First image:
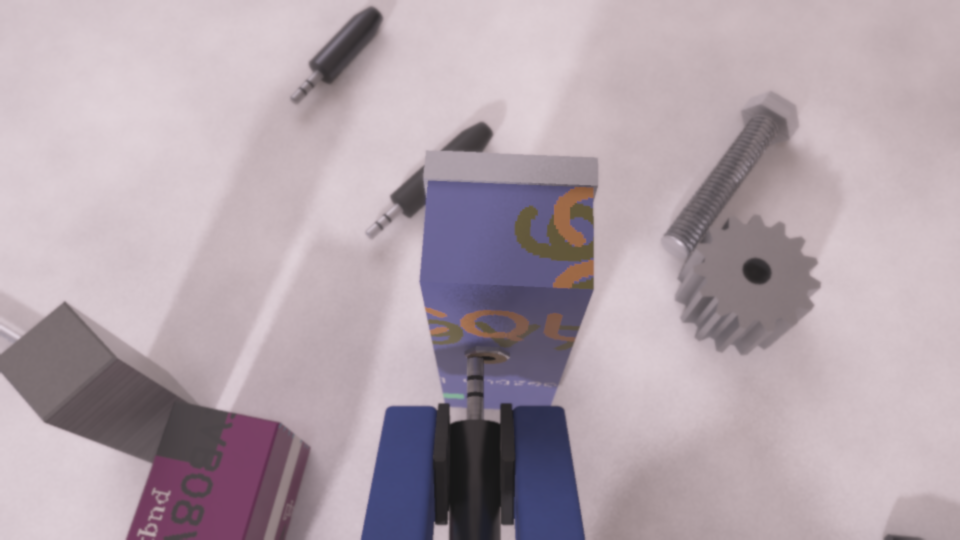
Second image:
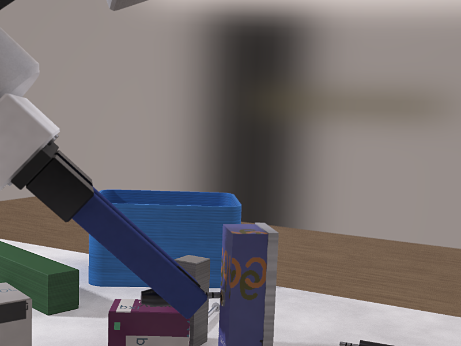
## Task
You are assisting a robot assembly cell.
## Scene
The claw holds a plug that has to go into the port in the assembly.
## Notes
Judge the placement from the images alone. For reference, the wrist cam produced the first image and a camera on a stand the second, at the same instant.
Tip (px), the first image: [475, 357]
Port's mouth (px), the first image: [487, 358]
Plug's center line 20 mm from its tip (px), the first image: [475, 454]
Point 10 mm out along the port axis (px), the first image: [484, 405]
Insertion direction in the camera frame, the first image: [0.05, -0.92, 0.38]
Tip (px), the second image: [220, 295]
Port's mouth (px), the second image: [221, 297]
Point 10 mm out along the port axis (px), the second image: [203, 298]
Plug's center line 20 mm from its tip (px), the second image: [185, 296]
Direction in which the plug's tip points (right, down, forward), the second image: [0.97, 0.01, 0.24]
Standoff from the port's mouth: 0 mm
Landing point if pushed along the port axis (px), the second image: [220, 295]
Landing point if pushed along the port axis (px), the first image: [475, 356]
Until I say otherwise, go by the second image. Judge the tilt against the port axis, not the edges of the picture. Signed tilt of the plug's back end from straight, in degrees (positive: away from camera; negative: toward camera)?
-2.7°
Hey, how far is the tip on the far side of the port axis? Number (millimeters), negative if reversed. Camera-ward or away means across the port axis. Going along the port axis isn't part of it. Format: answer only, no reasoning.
2
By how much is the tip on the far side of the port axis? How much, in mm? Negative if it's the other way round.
2
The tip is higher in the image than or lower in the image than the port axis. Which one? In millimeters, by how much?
2 mm higher
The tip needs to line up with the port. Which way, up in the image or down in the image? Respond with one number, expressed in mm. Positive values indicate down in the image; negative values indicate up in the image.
2
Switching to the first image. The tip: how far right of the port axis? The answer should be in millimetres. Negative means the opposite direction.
-2
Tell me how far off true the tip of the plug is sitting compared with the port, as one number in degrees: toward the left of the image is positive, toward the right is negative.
2.8°
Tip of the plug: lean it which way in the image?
Right
